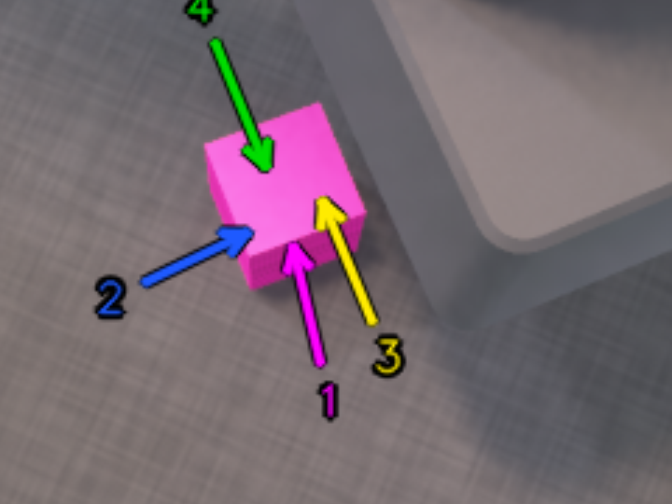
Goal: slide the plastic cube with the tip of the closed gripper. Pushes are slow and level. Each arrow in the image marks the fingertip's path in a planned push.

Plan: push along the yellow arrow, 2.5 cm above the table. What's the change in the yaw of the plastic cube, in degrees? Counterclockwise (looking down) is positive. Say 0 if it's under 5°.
18
